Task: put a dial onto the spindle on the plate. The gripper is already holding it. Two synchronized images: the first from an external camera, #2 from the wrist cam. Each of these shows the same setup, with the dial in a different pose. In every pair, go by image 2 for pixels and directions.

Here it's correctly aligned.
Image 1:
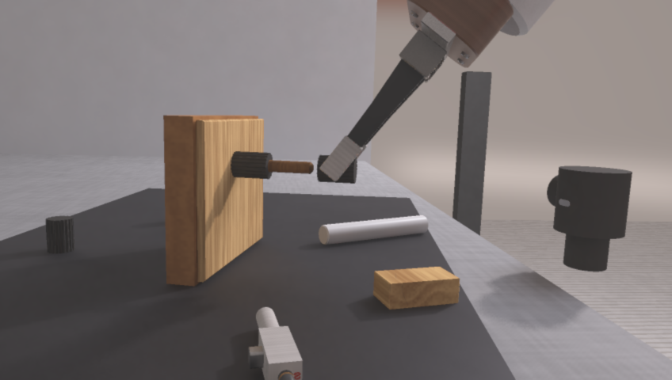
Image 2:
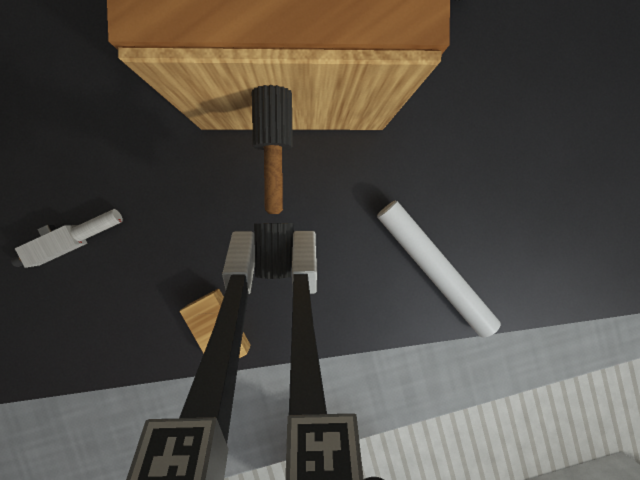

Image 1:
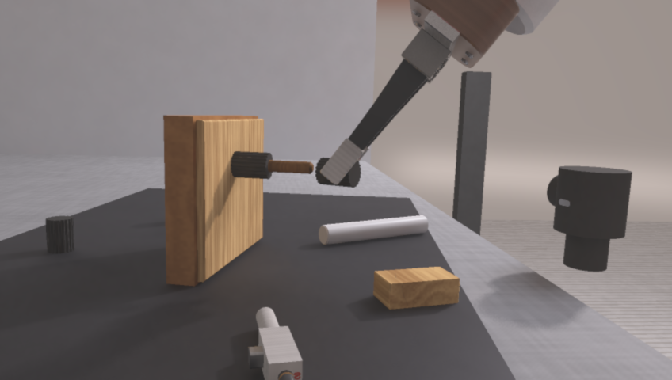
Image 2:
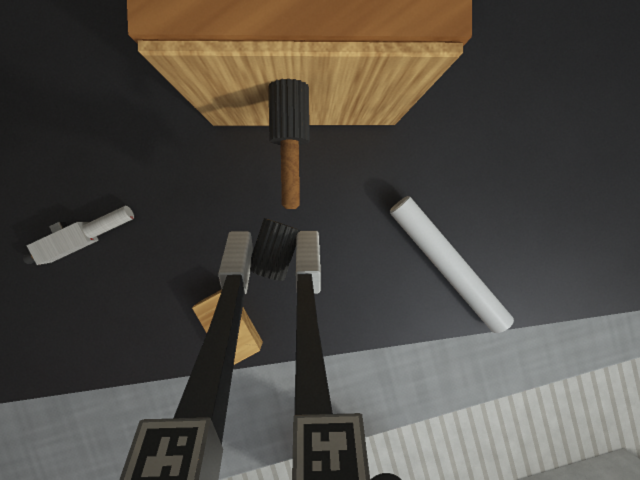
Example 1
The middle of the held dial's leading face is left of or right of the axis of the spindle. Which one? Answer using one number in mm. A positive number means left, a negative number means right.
+3.5
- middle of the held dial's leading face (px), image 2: [282, 224]
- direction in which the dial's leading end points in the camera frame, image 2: [0.32, -0.95, -0.04]
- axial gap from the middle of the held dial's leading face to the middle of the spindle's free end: 6.4 mm

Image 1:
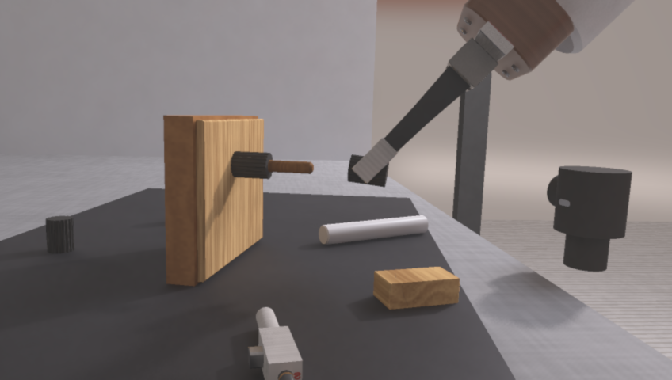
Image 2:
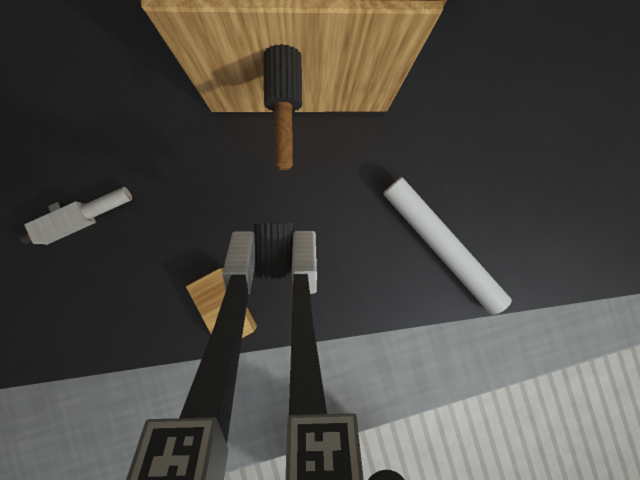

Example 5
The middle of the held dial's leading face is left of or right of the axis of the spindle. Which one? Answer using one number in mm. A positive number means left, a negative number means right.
+4.5

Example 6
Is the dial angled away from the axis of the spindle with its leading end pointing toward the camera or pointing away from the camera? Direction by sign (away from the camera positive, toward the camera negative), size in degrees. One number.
-6
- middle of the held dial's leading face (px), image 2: [274, 223]
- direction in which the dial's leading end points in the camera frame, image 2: [-0.01, -1.00, -0.06]
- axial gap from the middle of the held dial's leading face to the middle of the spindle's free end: 23.5 mm

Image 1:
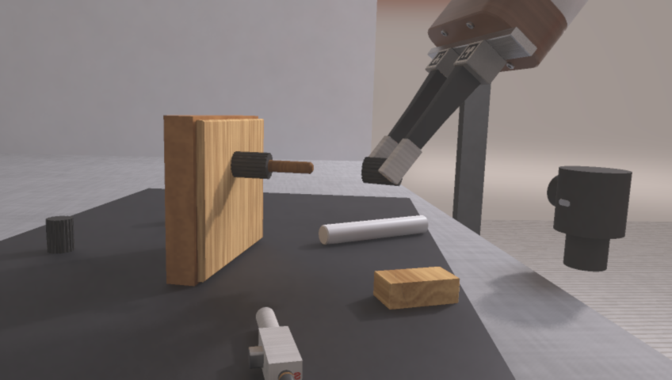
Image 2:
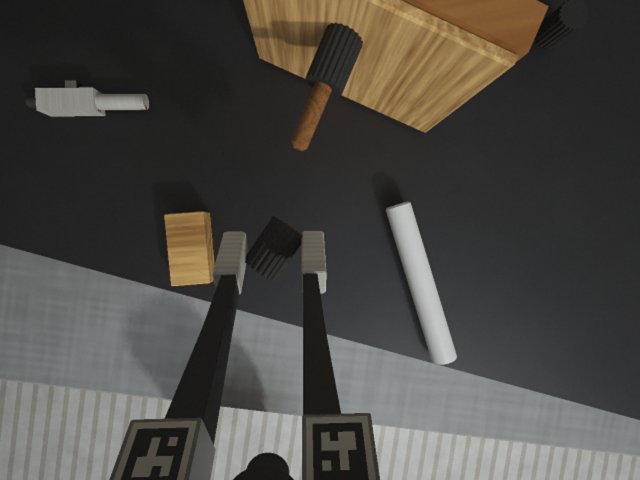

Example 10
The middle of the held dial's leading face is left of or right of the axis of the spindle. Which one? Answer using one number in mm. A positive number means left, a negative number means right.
-9.7

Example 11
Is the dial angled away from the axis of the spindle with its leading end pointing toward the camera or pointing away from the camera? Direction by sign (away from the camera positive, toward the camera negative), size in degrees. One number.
-1
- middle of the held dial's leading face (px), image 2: [289, 226]
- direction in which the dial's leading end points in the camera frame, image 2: [0.57, -0.82, -0.02]
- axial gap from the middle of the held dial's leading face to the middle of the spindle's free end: 31.2 mm

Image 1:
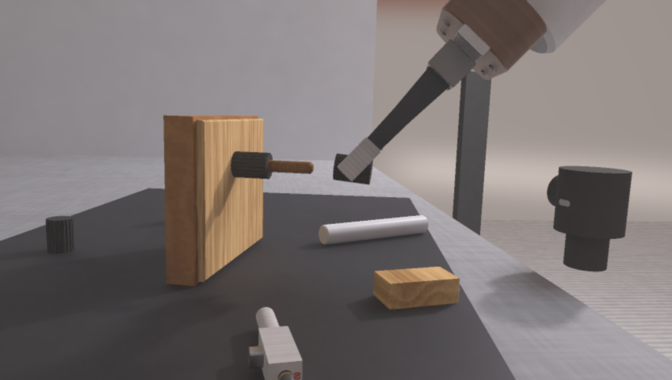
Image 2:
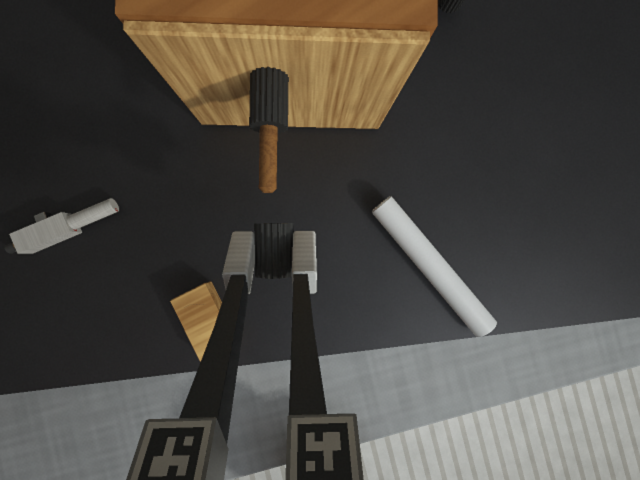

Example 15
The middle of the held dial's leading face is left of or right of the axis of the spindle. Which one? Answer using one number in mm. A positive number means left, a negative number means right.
-2.9

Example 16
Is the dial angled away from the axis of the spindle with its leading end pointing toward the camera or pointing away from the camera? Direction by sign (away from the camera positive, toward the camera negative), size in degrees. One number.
-5
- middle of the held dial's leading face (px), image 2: [274, 223]
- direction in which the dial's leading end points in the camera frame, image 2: [-0.01, -1.00, -0.06]
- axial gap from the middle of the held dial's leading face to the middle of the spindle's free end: 13.3 mm

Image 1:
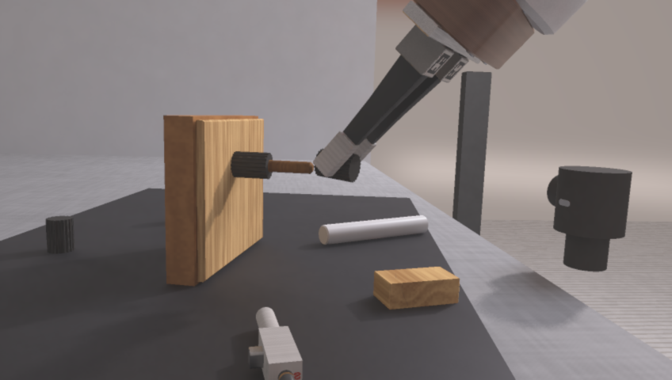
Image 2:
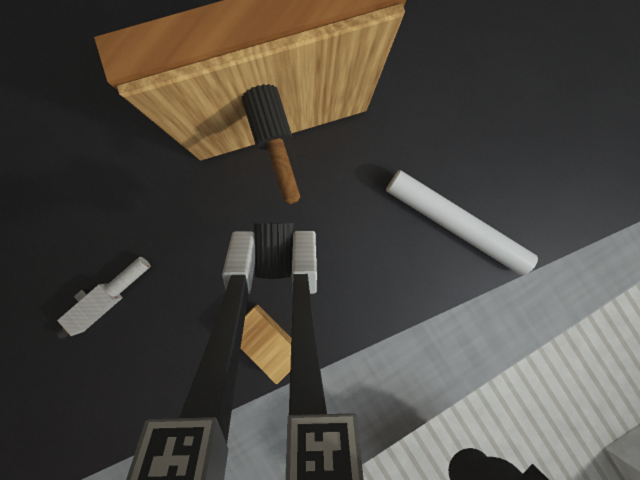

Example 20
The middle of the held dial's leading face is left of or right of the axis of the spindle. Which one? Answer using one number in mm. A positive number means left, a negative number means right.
+10.5

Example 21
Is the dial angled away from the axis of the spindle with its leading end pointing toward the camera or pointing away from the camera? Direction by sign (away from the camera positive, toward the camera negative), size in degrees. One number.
-6
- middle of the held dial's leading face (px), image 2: [274, 223]
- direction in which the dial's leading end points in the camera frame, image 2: [-0.01, -1.00, -0.06]
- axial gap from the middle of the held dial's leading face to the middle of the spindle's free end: 6.7 mm
